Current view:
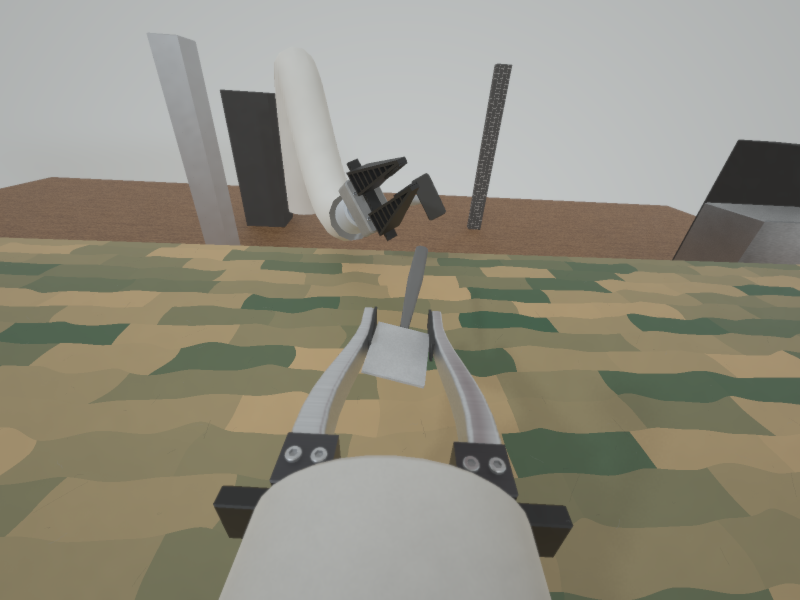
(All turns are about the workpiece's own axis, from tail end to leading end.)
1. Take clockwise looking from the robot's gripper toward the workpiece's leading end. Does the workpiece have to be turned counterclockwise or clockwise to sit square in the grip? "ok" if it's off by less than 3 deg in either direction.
Counterclockwise
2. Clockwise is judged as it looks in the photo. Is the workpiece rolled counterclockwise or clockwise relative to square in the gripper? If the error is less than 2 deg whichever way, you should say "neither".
Clockwise
